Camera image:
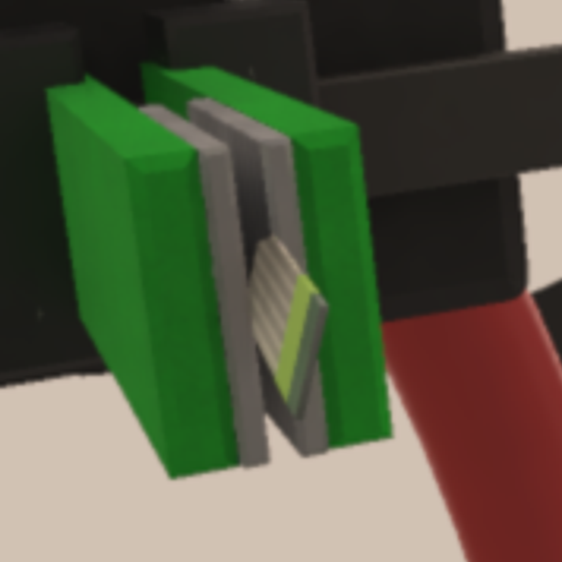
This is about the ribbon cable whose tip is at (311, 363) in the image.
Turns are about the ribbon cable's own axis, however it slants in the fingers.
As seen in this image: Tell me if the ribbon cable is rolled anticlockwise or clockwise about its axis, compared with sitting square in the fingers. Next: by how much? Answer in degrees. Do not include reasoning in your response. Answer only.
Clockwise, 19°
